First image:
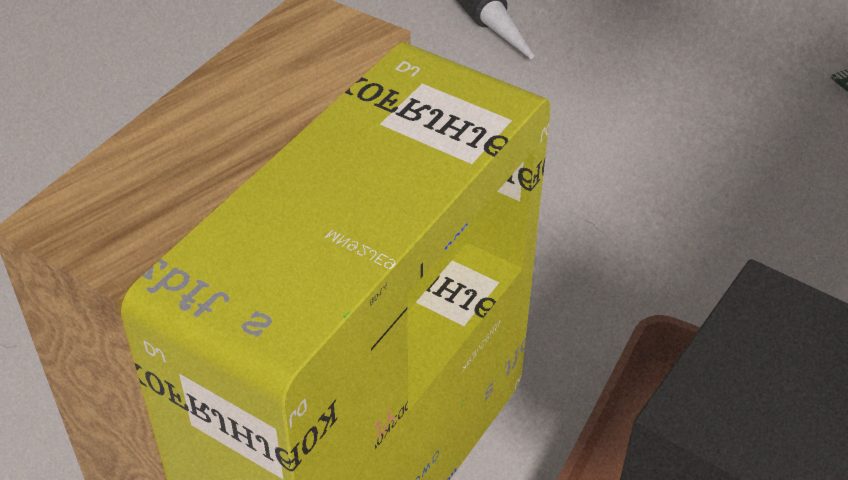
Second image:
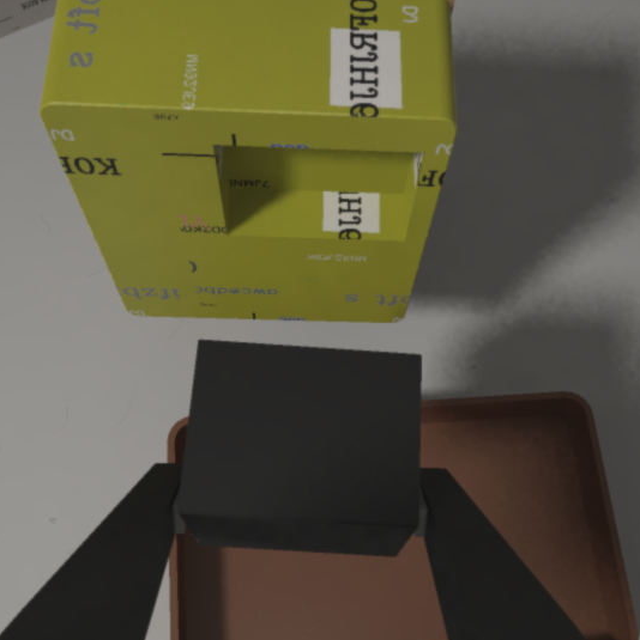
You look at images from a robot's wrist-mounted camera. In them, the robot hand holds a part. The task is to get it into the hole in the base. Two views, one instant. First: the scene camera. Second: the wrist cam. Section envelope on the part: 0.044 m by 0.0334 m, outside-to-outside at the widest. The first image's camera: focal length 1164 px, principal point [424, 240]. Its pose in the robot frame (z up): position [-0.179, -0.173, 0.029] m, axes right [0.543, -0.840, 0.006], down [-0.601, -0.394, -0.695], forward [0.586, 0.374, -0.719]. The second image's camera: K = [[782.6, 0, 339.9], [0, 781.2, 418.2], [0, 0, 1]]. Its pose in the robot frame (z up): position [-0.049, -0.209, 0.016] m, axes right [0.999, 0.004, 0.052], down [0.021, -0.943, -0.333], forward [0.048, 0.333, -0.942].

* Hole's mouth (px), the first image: [471, 279]
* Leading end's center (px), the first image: [678, 392]
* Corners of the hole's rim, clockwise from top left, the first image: [534, 148], [523, 268], [408, 411], [407, 293]
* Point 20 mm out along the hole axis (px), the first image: [562, 323]
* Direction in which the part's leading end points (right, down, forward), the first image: [-0.81, -0.42, 0.40]
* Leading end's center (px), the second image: [309, 378]
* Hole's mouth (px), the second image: [317, 197]
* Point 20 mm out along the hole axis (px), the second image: [316, 272]
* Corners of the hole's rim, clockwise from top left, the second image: [212, 144], [425, 152], [404, 240], [226, 235]
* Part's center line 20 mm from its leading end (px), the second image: [303, 466]
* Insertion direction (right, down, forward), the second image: [0.00, -0.94, 0.33]
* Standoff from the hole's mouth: 0.0445 m
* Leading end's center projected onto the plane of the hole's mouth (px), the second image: [312, 203]
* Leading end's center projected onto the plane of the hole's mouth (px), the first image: [468, 291]
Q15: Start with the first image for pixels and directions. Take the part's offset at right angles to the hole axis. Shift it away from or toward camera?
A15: Toward
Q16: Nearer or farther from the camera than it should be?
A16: farther
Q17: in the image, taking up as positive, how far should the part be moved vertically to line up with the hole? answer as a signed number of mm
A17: +2.4 mm
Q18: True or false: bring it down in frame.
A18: False
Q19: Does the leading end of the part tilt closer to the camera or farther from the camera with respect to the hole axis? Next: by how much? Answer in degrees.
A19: 2 degrees farther
